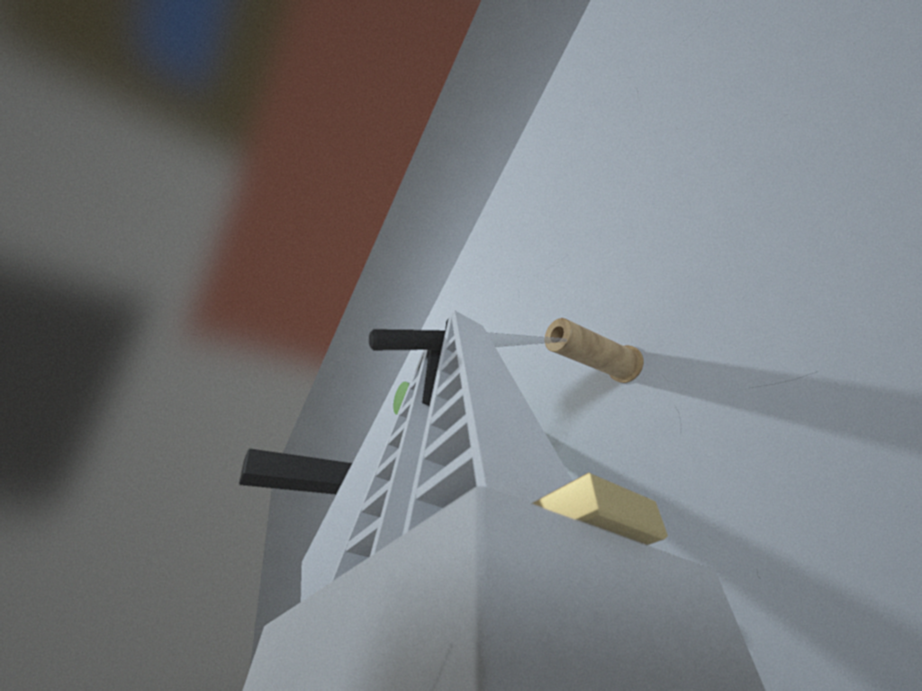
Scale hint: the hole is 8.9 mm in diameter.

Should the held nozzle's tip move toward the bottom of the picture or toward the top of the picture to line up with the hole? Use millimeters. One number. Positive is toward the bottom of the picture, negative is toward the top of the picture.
-0.8
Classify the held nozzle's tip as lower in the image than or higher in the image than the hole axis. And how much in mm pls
Lower, 0.8 mm
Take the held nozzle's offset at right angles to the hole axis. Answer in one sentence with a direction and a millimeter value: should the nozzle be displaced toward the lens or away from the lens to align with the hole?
It should be displaced 9.4 mm away from the lens.
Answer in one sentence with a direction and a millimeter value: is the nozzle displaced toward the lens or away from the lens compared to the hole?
It is displaced 9.4 mm toward the lens.
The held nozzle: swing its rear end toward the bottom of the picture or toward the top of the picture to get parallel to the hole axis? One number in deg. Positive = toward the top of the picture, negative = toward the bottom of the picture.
+16
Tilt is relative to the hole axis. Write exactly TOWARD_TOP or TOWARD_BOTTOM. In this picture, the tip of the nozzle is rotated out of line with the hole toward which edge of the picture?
TOWARD_TOP
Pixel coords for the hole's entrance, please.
(556, 334)
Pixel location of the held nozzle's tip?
(565, 340)
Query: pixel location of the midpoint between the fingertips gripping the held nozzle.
(453, 335)
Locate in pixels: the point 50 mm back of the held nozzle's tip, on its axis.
(475, 340)
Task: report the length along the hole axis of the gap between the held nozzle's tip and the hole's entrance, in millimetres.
2.1 mm
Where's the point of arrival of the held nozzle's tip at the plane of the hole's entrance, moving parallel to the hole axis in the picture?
(568, 341)
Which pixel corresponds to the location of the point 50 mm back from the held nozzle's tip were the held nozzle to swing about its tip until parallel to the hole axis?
(480, 303)
